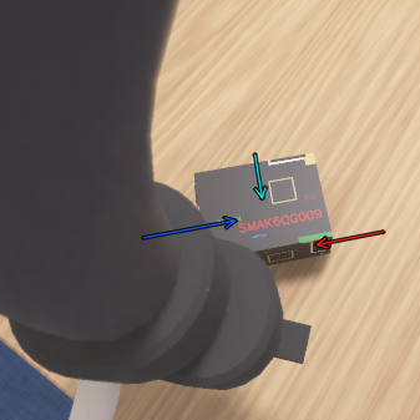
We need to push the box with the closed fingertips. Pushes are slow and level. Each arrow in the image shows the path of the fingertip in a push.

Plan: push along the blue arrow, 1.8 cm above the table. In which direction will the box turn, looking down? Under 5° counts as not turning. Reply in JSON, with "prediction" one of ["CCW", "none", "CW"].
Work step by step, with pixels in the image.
The push goes from (143, 237) to (235, 220).
In the image, it goes mostly right.
The center of mass is at (263, 214).
The push's line passes through the center of mass.
Pushing right, through the center of mass, slides it with almost no turn.
Answer: {"prediction": "none"}
